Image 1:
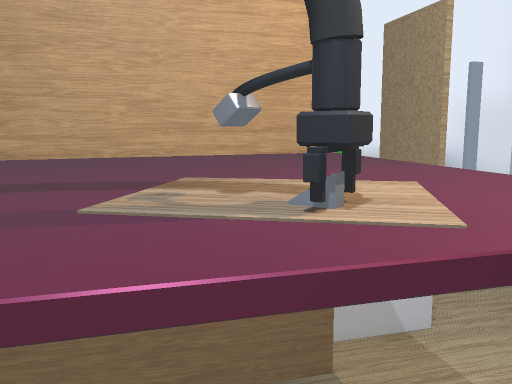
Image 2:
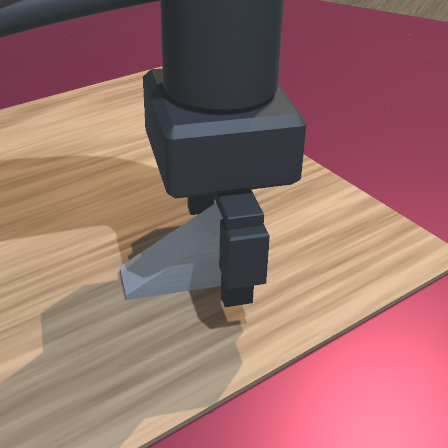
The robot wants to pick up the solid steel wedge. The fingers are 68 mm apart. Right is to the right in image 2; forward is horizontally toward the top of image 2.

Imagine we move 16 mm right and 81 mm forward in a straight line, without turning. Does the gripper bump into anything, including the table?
Yes
